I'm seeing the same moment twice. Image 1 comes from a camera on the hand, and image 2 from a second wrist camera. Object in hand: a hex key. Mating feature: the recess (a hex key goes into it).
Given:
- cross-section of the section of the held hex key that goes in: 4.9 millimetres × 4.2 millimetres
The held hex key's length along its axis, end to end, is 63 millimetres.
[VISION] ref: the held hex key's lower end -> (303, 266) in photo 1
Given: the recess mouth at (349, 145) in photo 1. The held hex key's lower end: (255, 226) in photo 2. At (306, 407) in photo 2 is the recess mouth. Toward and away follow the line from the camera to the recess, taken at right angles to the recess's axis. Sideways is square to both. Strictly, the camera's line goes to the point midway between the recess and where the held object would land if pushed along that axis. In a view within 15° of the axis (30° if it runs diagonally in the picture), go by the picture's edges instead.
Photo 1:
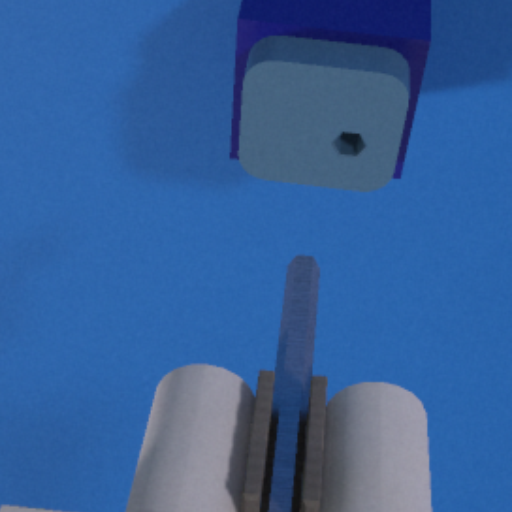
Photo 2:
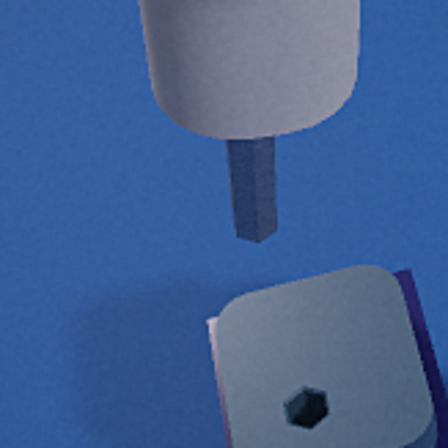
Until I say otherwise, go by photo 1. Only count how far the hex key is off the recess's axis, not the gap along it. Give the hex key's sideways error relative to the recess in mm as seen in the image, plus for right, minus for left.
-5.2 mm

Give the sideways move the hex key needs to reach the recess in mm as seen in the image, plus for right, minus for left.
+5.2 mm

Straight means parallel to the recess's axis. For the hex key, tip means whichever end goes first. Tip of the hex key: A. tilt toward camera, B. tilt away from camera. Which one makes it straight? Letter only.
A

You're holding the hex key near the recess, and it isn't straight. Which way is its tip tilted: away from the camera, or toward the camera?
away

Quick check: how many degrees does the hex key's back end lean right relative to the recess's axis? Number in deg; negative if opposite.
1

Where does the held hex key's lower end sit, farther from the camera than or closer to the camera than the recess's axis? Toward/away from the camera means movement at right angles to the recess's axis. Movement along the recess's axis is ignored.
Closer

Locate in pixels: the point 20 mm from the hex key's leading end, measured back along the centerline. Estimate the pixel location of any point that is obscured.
(295, 350)

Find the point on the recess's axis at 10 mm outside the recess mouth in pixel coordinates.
(346, 184)

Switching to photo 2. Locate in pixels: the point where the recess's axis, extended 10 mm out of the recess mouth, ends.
(289, 371)

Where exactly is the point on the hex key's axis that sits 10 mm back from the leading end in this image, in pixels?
(250, 162)

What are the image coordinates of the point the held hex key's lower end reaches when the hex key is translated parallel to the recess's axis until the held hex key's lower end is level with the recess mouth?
(312, 368)

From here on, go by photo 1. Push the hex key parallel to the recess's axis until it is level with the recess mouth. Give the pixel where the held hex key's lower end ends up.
(320, 133)

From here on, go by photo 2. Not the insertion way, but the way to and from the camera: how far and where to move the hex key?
4.9 mm closer to the camera
